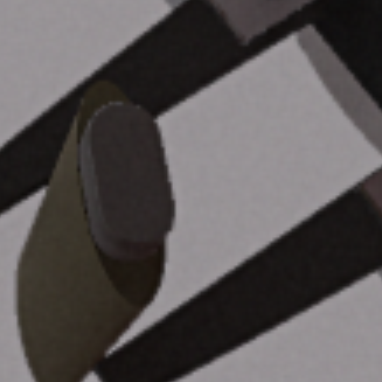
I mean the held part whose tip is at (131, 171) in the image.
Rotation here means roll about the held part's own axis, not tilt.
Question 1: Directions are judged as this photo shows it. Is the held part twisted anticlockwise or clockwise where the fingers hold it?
clockwise
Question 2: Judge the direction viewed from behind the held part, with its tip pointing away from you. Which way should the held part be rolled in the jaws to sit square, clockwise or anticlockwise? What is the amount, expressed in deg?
26° clockwise
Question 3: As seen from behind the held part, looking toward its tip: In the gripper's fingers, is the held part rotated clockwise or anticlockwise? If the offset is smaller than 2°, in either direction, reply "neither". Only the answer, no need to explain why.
anticlockwise
